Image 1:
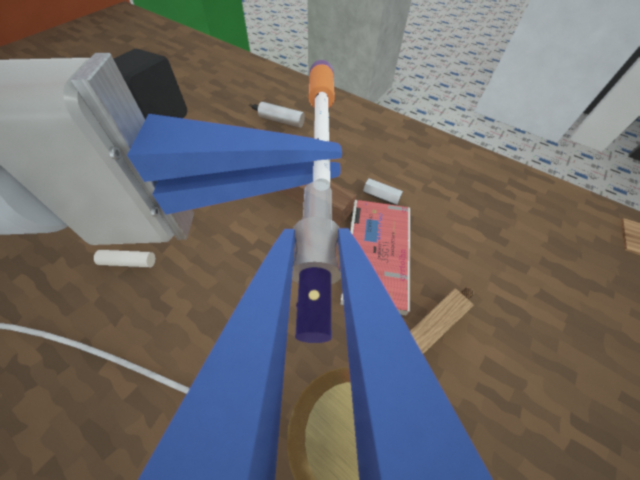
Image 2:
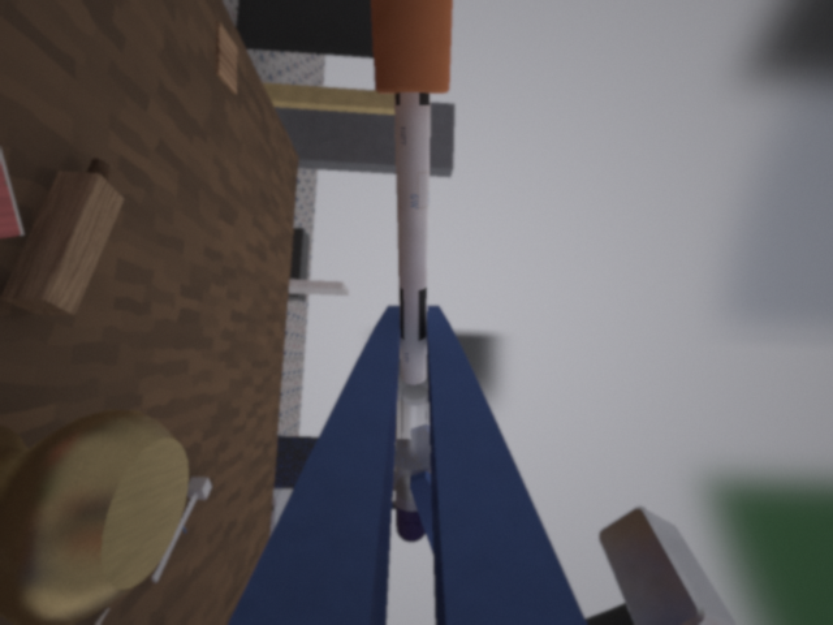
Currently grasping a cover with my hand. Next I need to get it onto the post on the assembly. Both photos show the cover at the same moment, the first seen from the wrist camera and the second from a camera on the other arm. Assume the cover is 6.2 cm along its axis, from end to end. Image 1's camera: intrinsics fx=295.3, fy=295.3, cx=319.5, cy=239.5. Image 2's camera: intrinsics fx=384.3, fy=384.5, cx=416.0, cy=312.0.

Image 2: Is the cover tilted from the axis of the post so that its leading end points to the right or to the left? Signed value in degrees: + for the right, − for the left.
1
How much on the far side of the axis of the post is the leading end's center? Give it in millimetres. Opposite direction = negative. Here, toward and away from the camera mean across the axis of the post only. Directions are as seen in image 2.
-1.6
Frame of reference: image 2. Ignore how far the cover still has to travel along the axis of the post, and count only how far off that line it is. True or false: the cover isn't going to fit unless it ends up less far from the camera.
False
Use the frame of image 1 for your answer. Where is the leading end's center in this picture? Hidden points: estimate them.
(317, 190)
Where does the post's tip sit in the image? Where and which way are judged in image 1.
(321, 184)
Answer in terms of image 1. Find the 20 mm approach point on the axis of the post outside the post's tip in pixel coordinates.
(321, 220)
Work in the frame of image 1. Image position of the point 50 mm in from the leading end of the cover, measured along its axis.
(314, 301)
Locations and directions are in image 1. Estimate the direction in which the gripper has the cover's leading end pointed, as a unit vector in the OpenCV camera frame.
[0.02, -0.82, 0.57]
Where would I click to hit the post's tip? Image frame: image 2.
(413, 376)
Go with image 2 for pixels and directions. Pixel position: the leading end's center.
(414, 391)
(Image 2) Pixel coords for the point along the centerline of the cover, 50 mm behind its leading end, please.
(412, 505)
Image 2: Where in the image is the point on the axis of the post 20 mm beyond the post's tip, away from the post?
(413, 428)
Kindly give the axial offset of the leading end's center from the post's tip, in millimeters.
4.1 mm
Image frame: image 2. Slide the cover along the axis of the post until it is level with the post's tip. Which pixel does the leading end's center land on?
(414, 380)
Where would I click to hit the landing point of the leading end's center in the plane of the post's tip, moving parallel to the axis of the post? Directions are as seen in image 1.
(317, 183)
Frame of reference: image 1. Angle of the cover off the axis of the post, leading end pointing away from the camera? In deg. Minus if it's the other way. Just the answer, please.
-1
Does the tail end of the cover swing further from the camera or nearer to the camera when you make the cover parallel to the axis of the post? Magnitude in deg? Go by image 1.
nearer, 1°
